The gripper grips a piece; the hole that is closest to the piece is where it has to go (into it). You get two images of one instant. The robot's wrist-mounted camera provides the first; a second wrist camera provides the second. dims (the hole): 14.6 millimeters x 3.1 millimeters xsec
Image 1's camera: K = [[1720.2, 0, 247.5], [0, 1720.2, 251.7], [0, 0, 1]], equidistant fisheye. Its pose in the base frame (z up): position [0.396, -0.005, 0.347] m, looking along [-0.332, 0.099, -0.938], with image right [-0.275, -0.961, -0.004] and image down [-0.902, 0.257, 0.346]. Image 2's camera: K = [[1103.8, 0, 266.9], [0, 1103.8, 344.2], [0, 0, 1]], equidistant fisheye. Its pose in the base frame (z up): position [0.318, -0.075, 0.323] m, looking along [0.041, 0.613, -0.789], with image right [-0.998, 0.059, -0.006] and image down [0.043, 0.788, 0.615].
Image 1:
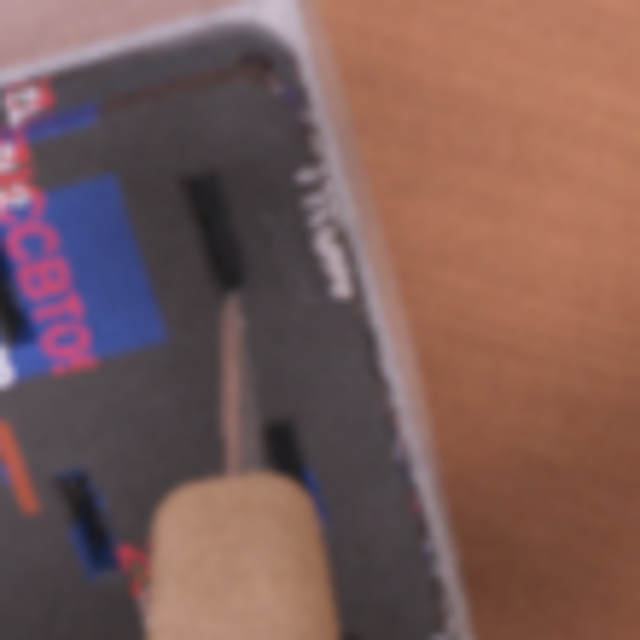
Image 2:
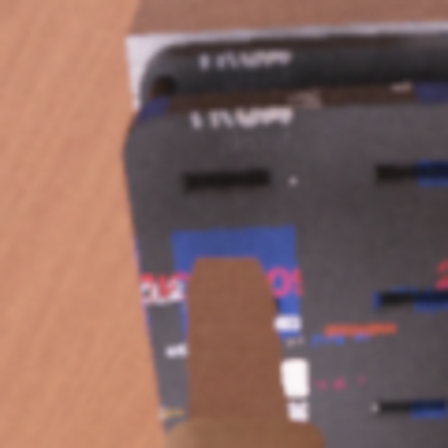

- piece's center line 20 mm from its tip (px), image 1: (243, 430)
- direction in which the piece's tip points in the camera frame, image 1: [-0.01, -0.42, 0.91]
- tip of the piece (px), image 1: (240, 330)
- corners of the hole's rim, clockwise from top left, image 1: (187, 184), (213, 177), (248, 289), (222, 296)
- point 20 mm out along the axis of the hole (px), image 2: (224, 245)
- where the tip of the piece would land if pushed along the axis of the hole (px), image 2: (232, 168)
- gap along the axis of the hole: 28 mm
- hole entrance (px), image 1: (218, 237)

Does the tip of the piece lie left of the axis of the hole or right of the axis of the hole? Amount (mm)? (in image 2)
0 mm
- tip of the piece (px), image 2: (226, 258)

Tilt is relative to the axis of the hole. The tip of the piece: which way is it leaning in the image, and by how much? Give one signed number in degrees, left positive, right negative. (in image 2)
4.6°

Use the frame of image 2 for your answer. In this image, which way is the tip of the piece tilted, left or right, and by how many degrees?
Left, 4.6 degrees
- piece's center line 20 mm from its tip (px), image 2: (233, 340)
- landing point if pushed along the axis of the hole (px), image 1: (242, 238)
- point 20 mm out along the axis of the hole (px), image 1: (214, 301)
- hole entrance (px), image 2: (228, 182)

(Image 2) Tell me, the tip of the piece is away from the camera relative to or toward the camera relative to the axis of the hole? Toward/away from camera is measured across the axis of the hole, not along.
toward

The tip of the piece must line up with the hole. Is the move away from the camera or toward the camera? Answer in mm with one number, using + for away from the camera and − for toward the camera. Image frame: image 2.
3

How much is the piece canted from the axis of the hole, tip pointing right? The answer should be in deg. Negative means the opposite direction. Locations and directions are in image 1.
-1.2

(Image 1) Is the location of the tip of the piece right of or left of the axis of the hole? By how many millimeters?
right, 3 mm

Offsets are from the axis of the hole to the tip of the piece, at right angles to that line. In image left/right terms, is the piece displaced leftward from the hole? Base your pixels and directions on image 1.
No
